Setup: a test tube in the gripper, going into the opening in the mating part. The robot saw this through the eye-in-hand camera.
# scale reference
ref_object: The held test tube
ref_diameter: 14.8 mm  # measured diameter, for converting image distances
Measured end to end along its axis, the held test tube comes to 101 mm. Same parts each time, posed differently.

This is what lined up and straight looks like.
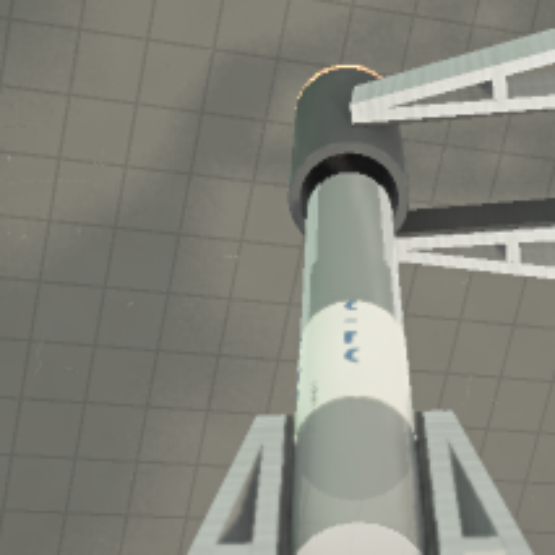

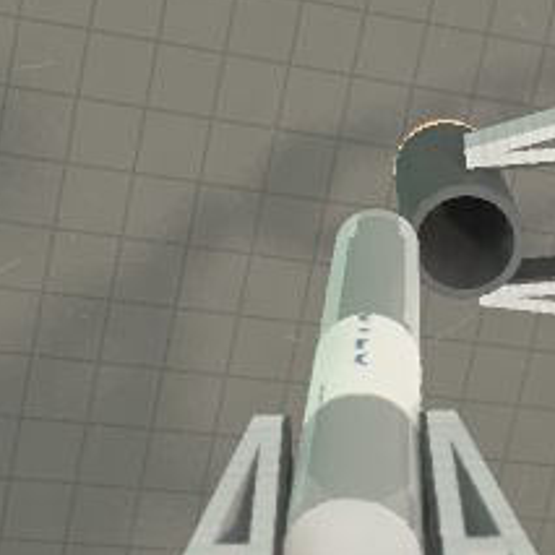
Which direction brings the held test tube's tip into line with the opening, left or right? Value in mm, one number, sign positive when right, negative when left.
+15.7

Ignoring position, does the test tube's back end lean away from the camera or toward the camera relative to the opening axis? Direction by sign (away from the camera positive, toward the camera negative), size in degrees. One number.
-1
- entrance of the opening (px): [465, 243]
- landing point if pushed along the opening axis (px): [376, 241]
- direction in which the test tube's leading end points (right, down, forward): [0.04, -0.24, 0.97]

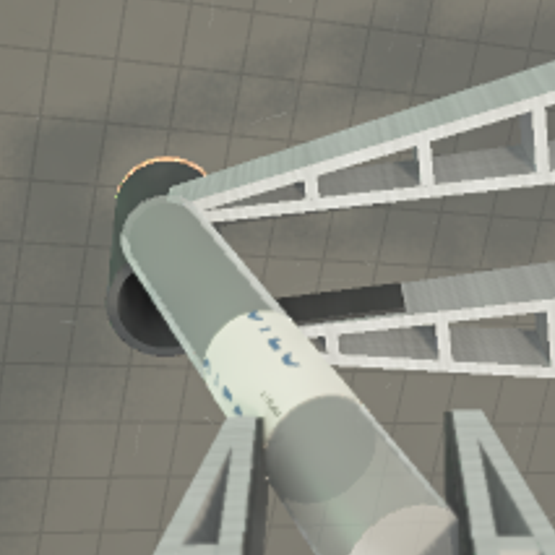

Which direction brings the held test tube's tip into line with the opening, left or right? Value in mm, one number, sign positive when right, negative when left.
+0.9

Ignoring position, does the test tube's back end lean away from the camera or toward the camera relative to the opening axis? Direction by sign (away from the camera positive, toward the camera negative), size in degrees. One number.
-2
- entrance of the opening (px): [167, 304]
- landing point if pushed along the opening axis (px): [162, 218]
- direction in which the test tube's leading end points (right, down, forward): [-0.38, -0.28, 0.88]

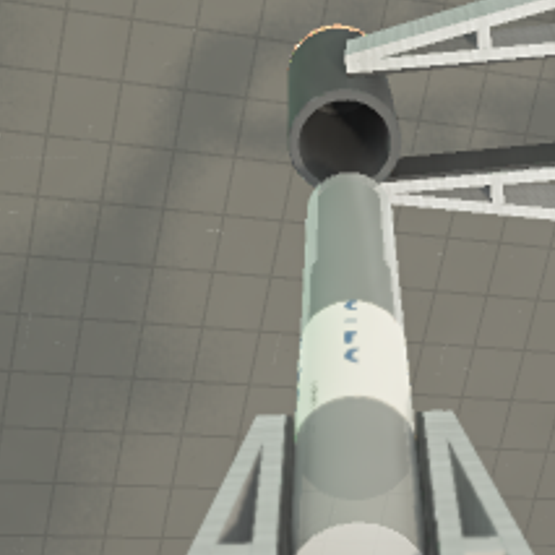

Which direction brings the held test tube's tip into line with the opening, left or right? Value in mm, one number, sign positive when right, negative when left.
+0.6

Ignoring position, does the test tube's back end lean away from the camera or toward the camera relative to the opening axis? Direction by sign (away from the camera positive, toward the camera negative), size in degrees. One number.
0
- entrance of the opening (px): [344, 143]
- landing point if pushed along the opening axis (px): [344, 162]
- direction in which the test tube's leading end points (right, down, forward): [-0.01, -0.33, 0.94]

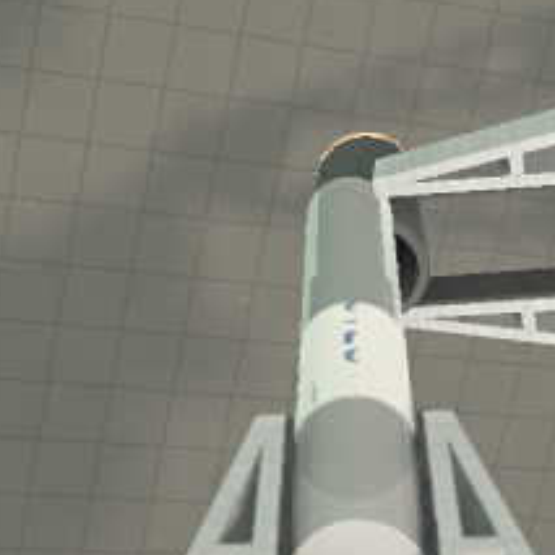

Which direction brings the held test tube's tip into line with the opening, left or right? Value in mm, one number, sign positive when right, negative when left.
+3.6

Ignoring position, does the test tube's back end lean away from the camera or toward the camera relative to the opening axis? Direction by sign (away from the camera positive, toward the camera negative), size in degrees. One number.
0
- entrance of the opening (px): [371, 271]
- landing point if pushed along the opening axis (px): [348, 194]
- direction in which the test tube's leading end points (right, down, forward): [-0.01, -0.32, 0.95]
